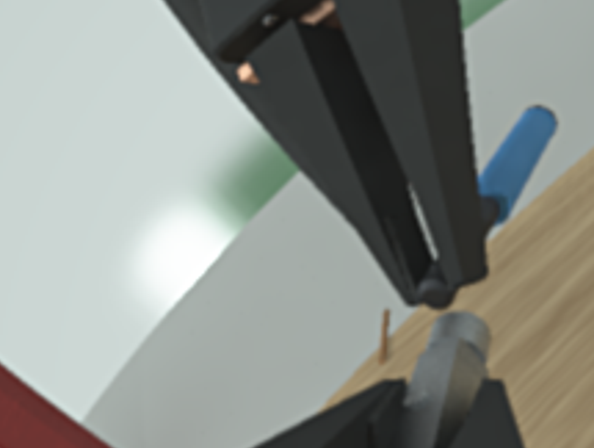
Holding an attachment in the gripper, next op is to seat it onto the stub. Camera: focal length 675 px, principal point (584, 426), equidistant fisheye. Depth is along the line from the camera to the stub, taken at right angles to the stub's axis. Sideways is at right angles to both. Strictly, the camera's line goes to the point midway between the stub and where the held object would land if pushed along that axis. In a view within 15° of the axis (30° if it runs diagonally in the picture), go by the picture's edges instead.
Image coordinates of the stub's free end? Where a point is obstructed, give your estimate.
(433, 299)
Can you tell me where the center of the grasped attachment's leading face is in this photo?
(461, 334)
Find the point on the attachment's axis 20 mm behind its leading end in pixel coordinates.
(450, 377)
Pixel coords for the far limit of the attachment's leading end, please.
(450, 354)
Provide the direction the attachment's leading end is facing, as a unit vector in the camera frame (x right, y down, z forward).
[0.02, -0.72, 0.70]
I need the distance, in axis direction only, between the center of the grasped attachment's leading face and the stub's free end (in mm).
9
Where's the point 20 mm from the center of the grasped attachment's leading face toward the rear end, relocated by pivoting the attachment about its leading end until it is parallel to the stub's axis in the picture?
(441, 376)
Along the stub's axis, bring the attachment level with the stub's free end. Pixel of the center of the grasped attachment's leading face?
(469, 317)
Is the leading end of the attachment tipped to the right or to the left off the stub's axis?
Left
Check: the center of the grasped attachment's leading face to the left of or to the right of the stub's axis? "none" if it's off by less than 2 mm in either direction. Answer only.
Right
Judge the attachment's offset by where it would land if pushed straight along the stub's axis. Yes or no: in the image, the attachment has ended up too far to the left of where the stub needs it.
No
